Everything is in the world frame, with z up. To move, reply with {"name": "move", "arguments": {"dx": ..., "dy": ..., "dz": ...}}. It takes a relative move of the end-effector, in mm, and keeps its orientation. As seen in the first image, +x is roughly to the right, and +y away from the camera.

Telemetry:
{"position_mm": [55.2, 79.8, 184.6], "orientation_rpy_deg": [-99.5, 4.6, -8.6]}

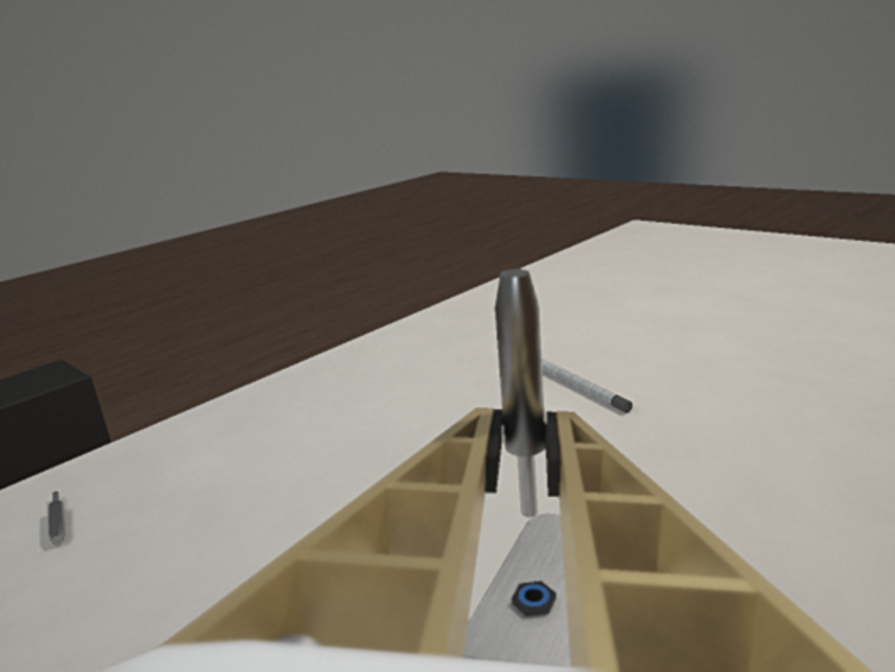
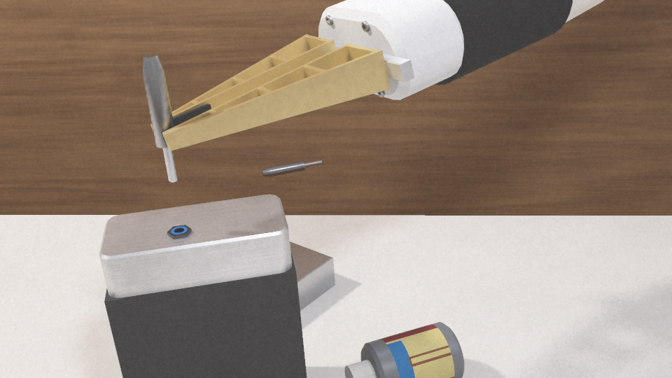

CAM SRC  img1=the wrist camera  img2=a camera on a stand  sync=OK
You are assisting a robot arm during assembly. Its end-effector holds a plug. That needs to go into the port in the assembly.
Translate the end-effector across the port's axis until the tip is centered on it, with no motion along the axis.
{"name": "move", "arguments": {"dx": 0.1, "dy": 1.4, "dz": 0.0}}
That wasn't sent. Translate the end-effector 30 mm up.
{"name": "move", "arguments": {"dx": 0.0, "dy": 0.0, "dz": 30.0}}
